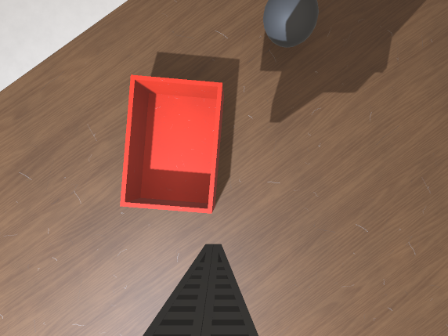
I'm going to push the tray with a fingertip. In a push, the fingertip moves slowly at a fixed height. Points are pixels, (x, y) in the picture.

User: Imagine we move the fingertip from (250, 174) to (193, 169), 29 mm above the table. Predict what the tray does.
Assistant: It slides, and turns clockwise by about 15° (seen from above).
